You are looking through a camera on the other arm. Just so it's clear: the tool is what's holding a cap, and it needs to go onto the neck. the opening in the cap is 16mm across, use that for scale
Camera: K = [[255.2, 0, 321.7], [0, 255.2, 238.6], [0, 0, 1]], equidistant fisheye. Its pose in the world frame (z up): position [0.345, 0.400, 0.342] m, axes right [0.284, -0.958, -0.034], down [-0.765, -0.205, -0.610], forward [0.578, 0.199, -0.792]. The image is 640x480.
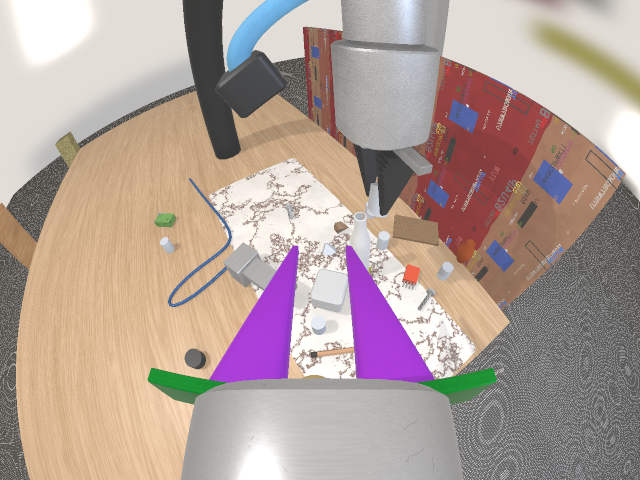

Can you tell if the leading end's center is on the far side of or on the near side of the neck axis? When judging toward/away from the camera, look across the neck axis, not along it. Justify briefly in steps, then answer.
Leading end at [376, 213], neck at [360, 216]
Gap along the axis ≈ 46.4 mm
Pushed straight on, it lands at [374, 245]
Its miss has a component of 28.6 px to the near side
Scale that way ≈ 0.71 px/mm
Offset = 28.6 / 0.71 = 40.3 mm
Answer: near side
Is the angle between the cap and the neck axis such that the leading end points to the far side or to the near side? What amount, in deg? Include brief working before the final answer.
If it were straight, the cap would be seen about 44° from end-on
It's seen about 73° from end-on
Its rear end leans 73 - 44 = 29° to the far side, so its leading end points to the near side
Answer: 29° to the near side
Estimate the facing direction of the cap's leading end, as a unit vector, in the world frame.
[-0.48, -0.02, -0.88]
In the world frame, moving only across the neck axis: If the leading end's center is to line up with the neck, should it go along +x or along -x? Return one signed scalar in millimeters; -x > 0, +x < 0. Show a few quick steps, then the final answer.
Move right ≈ -16.5 mm, along [0.14, -0.99, 0.07]
Move to the far side ≈ 40.5 mm, along [0.99, 0.14, -0.01]
x: -16.5 × 0.14 + 40.5 × 0.99 = 37.8 mm
Answer: -37.8
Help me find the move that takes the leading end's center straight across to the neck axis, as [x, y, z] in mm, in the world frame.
[37.8, 22.0, -1.6]
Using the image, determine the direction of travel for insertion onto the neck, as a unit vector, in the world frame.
[0.00, -0.07, -1.00]
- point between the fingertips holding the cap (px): [376, 204]
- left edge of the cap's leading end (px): [366, 212]
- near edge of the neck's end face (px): [360, 221]
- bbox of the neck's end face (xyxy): [353, 211, 366, 221]
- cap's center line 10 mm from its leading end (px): [378, 203]
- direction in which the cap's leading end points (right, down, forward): [-0.09, 0.91, 0.41]
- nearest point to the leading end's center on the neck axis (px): [360, 184]
